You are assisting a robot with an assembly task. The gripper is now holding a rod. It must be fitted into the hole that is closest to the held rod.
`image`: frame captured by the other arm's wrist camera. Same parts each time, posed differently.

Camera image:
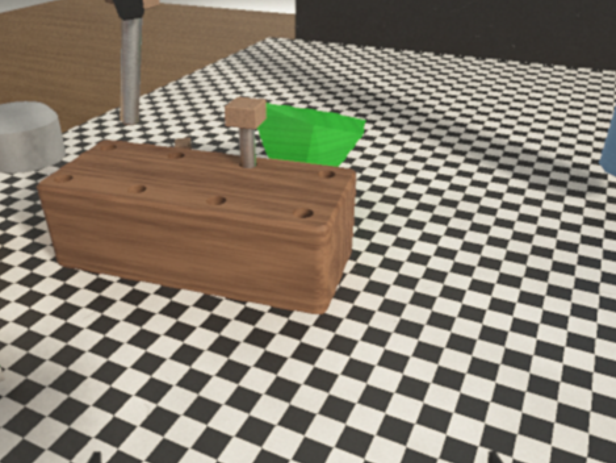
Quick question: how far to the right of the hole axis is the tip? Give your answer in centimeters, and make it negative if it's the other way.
0.14
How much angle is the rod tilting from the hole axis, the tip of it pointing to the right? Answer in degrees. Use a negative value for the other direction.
-10
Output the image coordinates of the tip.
(129, 123)
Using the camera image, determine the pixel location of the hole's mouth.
(136, 189)
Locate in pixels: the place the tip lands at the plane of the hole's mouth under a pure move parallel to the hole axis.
(140, 188)

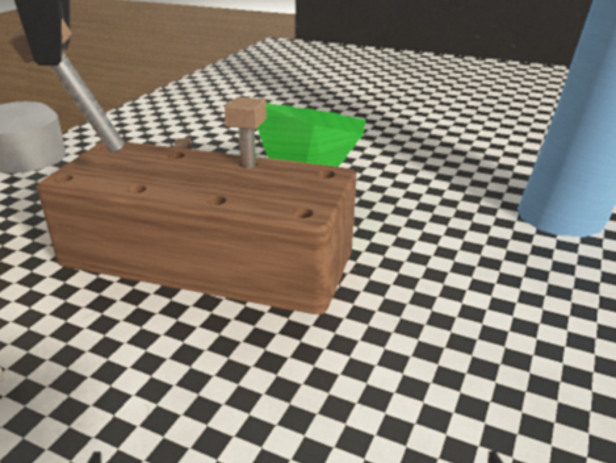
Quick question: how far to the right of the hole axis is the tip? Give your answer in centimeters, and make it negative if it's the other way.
-0.43
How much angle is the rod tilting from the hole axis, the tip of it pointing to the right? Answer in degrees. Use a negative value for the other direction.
23
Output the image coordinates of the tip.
(118, 149)
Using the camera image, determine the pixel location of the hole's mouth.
(136, 189)
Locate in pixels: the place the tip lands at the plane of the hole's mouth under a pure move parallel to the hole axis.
(126, 190)
